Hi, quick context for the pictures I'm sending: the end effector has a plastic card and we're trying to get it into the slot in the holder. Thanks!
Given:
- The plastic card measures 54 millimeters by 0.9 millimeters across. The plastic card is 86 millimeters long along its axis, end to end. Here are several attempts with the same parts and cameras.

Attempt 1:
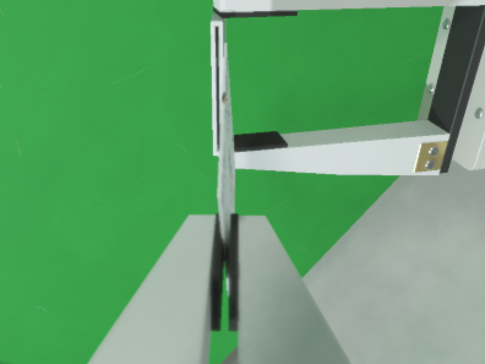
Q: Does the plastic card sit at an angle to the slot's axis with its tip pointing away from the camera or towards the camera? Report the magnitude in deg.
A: Towards, 11°
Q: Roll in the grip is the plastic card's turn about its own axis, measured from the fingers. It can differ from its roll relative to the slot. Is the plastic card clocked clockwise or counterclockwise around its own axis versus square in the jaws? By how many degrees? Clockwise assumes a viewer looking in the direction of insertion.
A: Counterclockwise, 4°
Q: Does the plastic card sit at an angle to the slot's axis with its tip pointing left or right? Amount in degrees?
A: Left, 1°
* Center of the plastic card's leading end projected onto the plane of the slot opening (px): [230, 96]

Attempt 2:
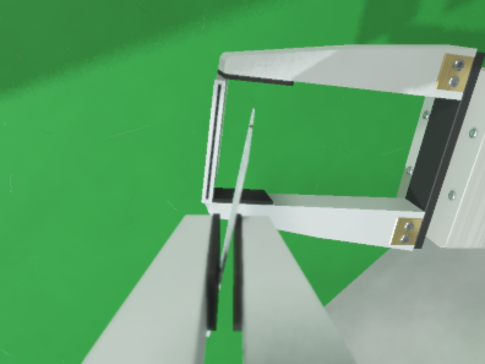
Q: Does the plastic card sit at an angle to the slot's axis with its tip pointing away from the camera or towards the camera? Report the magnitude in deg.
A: Away, 1°
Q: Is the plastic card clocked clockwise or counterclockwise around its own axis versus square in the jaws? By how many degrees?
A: Clockwise, 11°
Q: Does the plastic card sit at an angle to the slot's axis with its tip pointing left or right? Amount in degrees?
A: Right, 2°
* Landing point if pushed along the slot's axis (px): [241, 160]

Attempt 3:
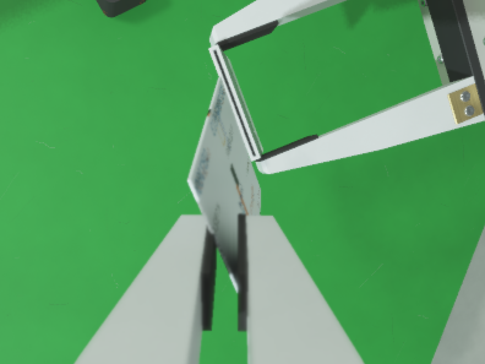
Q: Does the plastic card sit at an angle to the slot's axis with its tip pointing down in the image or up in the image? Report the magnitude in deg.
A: Up, 21°
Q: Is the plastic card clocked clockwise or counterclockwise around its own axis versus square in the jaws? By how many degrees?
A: Counterclockwise, 19°
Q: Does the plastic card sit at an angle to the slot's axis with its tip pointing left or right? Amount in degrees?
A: Left, 1°
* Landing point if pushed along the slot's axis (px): [246, 135]

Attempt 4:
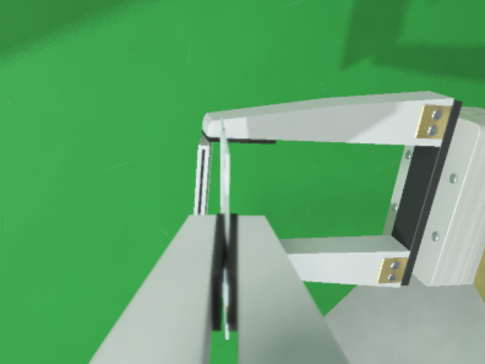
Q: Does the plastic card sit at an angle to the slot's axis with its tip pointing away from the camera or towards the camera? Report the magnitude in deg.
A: Away, 6°
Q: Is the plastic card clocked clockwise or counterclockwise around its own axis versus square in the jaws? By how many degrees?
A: 0°
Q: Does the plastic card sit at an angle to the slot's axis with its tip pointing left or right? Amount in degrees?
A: Left, 2°
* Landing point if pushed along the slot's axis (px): [222, 172]

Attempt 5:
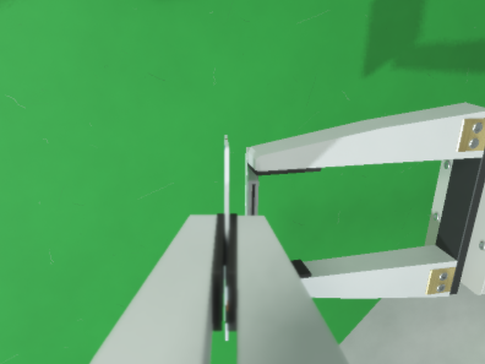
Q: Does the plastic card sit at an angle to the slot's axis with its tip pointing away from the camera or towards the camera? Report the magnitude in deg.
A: Away, 11°
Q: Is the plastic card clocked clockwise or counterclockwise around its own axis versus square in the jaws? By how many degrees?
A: 0°
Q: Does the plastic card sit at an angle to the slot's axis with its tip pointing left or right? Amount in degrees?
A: Left, 2°
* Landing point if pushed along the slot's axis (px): [226, 188]

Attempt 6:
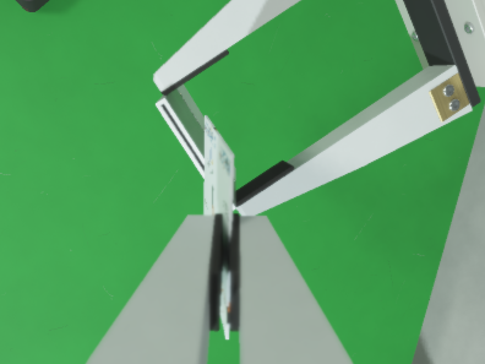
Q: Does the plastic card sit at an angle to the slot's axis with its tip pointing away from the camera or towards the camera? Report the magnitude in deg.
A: Away, 7°
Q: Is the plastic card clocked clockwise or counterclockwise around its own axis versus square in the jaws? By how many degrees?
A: Clockwise, 1°
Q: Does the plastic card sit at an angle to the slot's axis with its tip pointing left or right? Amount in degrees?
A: Left, 7°
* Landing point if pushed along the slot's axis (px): [205, 175]

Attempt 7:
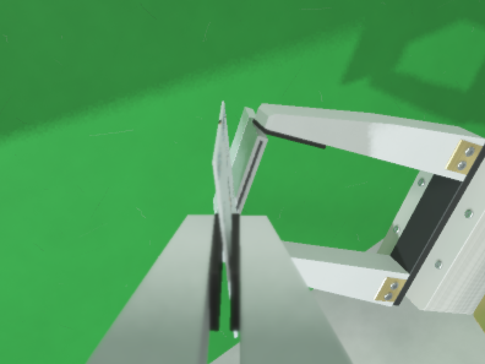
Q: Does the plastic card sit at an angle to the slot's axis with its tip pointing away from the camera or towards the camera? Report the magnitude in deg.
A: Away, 2°
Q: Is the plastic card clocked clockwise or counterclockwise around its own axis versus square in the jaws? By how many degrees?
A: Counterclockwise, 6°
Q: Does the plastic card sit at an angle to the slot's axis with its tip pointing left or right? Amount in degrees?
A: Right, 4°
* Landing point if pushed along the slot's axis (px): [229, 162]
